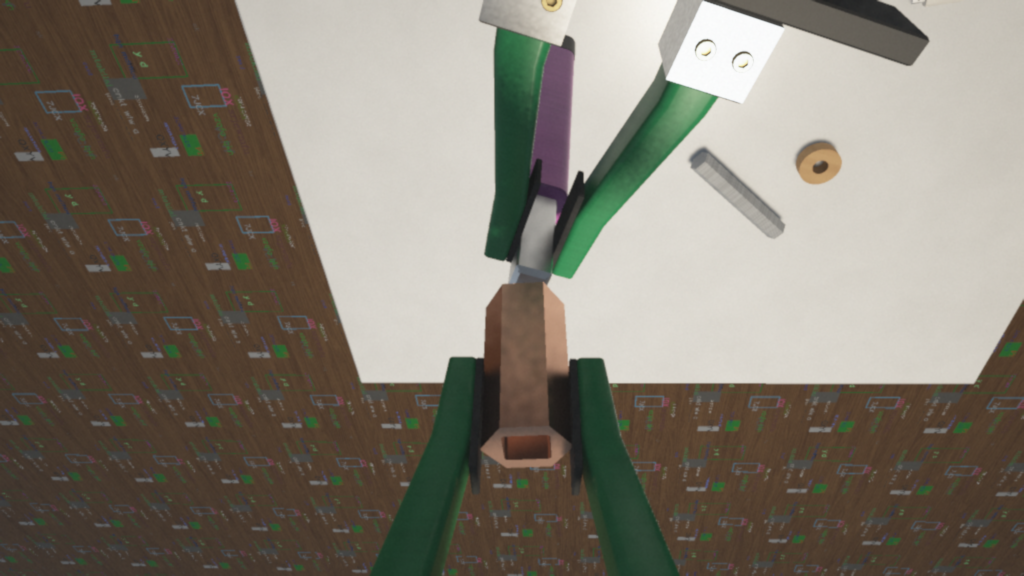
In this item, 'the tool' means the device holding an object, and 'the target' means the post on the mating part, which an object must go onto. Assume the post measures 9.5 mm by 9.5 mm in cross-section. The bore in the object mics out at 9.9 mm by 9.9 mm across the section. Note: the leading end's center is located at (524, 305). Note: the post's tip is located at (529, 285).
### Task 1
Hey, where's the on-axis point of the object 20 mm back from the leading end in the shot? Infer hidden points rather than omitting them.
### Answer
(525, 372)
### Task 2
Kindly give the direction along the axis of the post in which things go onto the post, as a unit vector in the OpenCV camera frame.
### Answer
[0.08, -0.72, 0.69]
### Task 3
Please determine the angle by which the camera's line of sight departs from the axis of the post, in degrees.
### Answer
46.1
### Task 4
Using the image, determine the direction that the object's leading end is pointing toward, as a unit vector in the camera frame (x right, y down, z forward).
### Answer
[0.00, -0.74, 0.68]
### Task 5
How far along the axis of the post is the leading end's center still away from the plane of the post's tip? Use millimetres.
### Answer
8 mm
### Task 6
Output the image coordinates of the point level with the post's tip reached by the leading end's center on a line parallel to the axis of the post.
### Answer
(527, 281)
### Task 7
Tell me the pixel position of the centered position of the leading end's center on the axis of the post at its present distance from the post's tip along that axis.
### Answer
(526, 308)
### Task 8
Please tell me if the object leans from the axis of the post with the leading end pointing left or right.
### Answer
left
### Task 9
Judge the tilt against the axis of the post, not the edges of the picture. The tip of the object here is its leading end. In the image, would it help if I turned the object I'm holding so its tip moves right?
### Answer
Yes
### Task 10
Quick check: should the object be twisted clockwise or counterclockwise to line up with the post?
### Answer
clockwise
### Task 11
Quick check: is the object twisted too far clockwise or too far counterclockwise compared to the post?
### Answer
counterclockwise
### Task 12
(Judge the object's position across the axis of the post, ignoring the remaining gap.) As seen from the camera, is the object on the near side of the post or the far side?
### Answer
near
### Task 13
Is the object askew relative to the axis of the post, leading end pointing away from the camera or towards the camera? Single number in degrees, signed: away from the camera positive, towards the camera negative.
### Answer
-1.1
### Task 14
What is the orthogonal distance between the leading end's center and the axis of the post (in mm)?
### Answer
1
